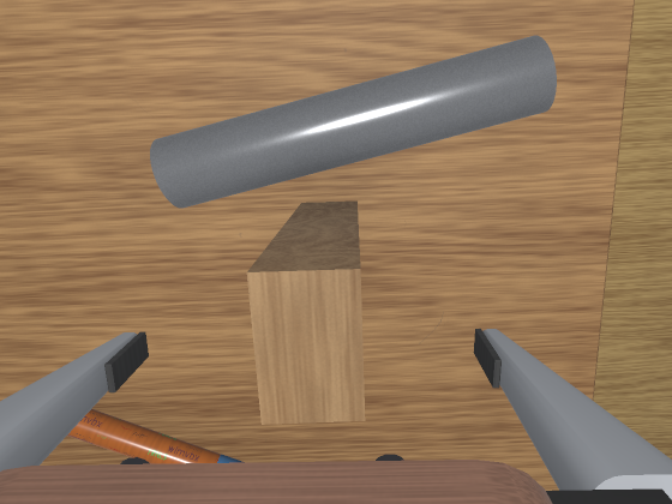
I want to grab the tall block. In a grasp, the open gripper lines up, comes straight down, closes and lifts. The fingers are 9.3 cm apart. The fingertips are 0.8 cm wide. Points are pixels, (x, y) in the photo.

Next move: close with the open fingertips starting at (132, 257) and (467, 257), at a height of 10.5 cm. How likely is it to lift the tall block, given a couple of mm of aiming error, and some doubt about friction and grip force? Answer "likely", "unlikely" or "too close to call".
too close to call
